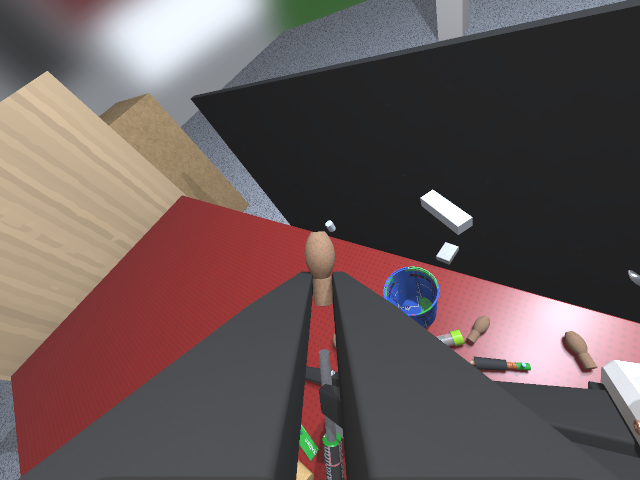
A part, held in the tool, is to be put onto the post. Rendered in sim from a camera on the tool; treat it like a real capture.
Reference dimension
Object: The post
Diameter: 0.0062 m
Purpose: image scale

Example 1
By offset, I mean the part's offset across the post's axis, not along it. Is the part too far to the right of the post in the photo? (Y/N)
Y
